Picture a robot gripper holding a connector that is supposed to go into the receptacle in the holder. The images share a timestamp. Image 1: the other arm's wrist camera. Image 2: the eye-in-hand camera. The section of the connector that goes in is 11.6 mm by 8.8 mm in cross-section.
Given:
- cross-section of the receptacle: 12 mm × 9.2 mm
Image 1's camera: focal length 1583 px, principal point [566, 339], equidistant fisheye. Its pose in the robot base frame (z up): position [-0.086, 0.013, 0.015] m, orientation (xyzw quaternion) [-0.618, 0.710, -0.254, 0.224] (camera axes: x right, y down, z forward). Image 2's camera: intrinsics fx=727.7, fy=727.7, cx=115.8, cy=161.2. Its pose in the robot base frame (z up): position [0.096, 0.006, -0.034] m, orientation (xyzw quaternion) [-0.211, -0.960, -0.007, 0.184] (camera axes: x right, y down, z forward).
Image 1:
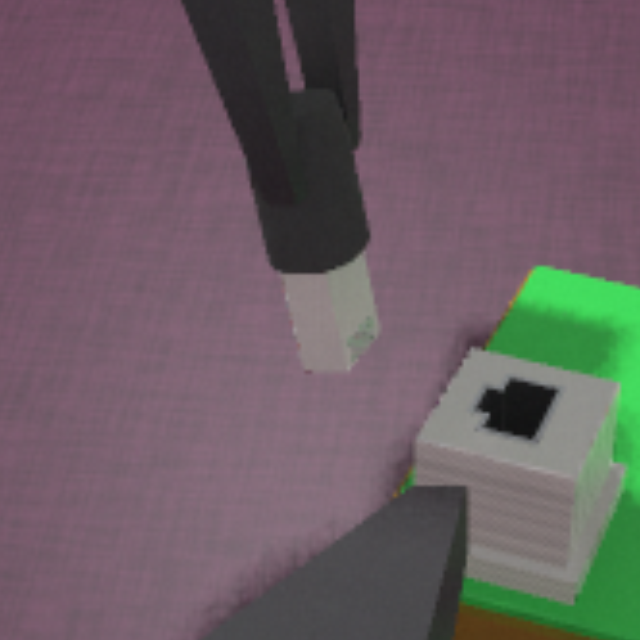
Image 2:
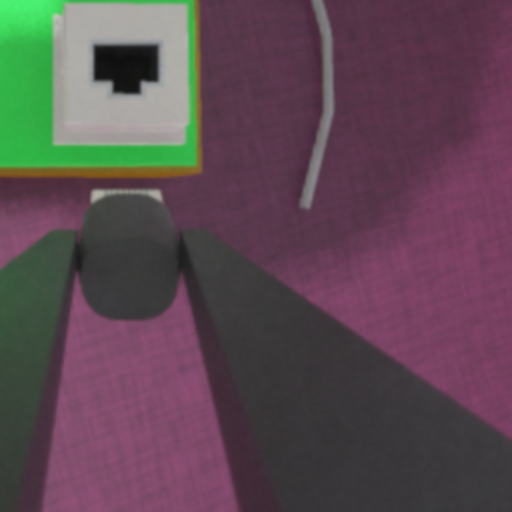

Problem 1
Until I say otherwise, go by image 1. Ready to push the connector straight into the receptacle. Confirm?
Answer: No. Swing the connector's tail end 12.2 deg to the right and 9.1 deg toward the viewer, pivoting on its tip. Shift the connector 24.4 mm to the right and 9.0 mm toward the viewer. Then guide it straight in.

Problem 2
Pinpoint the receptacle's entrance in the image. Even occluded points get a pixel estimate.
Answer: [521, 408]

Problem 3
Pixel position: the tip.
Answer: [343, 352]

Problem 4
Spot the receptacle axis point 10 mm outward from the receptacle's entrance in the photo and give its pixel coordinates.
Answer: [526, 347]

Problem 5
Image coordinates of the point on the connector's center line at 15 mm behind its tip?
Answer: [321, 253]

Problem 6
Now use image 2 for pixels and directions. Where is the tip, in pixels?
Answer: [126, 208]

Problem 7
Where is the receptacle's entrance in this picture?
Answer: [126, 63]

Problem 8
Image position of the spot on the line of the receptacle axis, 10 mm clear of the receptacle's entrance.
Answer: [131, 51]

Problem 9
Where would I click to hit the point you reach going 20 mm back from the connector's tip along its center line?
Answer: [127, 241]

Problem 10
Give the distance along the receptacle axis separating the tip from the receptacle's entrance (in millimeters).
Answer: 1.6 mm

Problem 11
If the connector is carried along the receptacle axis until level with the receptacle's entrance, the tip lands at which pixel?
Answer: [125, 208]

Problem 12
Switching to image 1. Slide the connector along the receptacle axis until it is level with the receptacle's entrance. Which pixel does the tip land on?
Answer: [343, 362]

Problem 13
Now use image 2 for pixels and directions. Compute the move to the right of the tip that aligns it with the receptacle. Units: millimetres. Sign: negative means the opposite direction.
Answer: 0.2

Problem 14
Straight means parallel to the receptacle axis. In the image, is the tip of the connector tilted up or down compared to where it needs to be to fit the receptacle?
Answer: up
